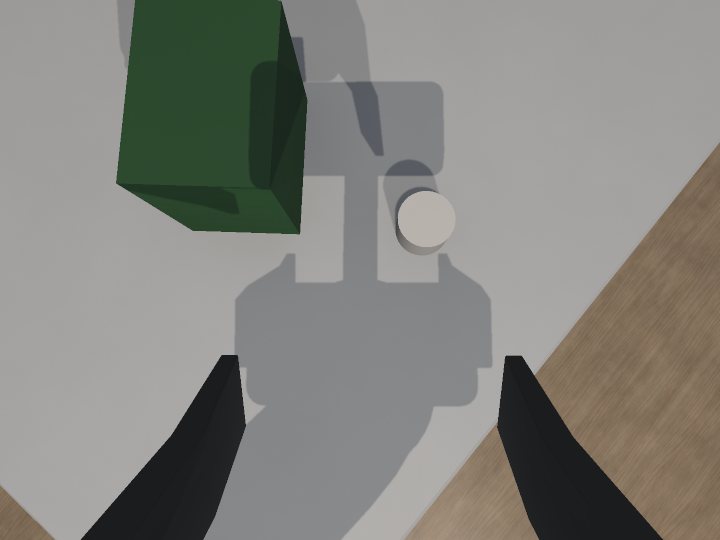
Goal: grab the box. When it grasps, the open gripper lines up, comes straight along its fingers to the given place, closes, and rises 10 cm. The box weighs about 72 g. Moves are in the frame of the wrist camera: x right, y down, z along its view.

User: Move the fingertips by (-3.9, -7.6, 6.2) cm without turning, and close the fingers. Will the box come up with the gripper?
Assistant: No.

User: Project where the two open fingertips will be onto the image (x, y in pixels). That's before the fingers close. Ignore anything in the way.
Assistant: (174, 145) and (347, 144)

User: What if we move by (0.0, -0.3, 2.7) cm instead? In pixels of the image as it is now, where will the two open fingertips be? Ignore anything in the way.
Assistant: (262, 362) and (476, 362)

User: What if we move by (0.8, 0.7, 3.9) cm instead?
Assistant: (293, 385) and (491, 386)
